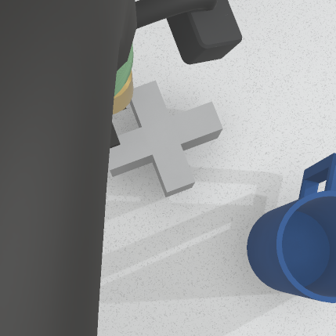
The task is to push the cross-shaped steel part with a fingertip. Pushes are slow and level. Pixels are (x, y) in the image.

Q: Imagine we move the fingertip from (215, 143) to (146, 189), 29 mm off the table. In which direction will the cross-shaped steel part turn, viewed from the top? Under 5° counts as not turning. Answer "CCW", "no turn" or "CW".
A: CW
